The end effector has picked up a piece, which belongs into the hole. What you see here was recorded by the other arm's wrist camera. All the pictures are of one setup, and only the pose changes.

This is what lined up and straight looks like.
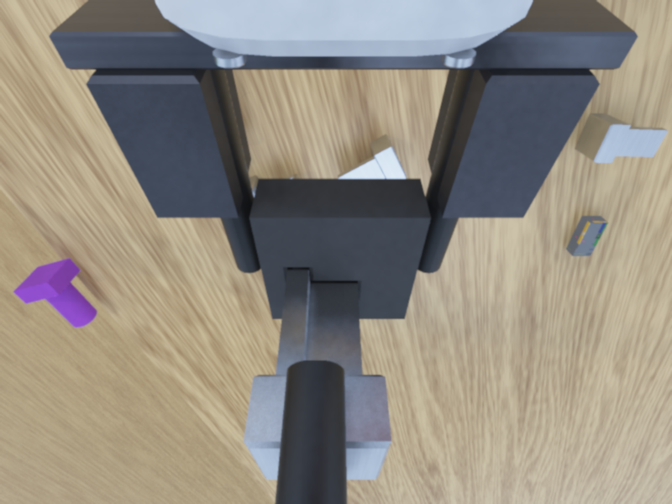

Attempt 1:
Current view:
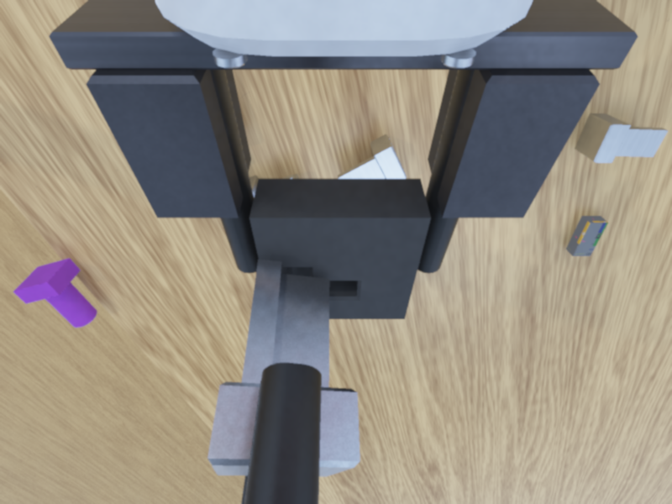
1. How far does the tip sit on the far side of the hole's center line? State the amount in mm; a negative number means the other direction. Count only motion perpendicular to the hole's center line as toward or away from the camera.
-6

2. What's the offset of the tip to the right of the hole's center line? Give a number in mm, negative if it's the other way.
-9

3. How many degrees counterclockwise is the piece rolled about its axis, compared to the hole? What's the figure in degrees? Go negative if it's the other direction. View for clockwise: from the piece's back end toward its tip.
-12.4
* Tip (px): [292, 282]
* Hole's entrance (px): [323, 291]

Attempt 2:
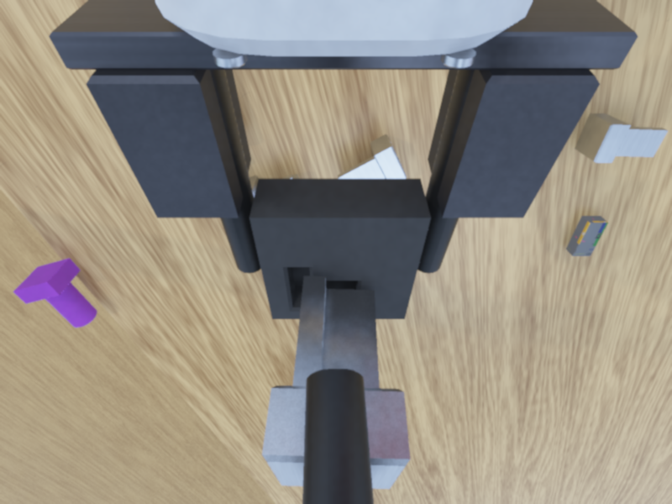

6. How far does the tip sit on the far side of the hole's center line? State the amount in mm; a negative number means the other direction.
0

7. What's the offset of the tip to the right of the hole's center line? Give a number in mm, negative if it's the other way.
+5

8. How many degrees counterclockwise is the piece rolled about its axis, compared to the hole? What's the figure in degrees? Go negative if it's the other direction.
0.0
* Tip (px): [339, 296]
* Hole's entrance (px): [323, 291]

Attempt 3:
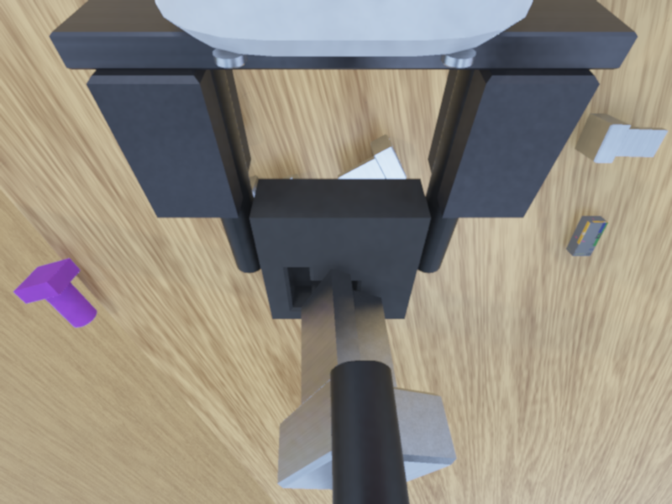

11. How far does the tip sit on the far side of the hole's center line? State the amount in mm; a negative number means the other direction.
0

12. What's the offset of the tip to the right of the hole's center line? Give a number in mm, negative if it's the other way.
+7

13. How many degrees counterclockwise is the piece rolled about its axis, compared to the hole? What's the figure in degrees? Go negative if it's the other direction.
-27.3
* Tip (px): [345, 297]
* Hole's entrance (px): [323, 291]
